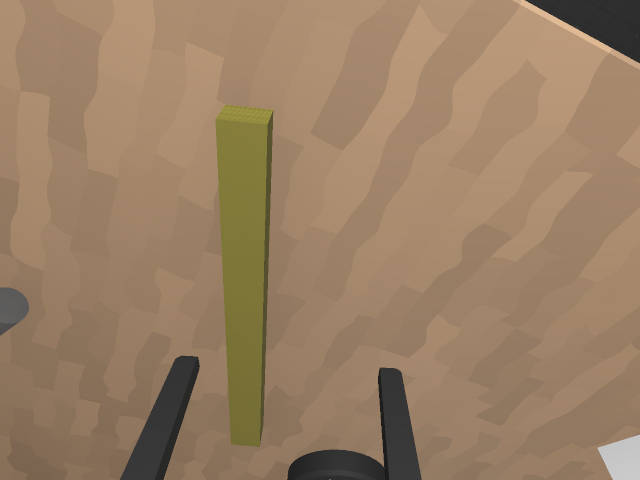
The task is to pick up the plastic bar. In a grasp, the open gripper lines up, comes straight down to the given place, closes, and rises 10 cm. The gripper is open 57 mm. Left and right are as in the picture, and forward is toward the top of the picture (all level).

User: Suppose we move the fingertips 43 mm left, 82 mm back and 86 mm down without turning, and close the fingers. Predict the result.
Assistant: The fingers miss it, and close on air.

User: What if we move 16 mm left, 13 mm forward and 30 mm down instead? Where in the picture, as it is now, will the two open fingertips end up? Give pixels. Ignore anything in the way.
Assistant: (171, 270) and (331, 279)

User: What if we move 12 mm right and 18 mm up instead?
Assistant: (222, 412) and (424, 425)
